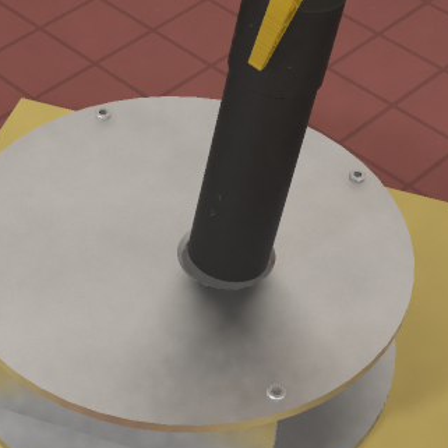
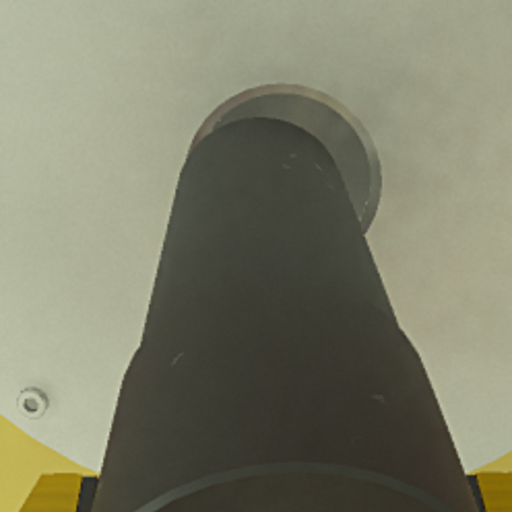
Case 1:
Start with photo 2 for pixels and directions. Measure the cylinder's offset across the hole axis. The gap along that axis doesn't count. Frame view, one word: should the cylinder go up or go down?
up

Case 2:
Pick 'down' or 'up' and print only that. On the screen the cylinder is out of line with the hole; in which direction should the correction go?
up

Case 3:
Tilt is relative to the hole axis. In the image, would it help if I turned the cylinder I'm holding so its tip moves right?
Yes

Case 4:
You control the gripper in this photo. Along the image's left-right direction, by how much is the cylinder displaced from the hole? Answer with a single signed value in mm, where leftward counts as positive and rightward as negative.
+3.9 mm

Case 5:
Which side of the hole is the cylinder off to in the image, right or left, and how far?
Left, 3.9 mm

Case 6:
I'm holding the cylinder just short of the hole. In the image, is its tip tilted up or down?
Up
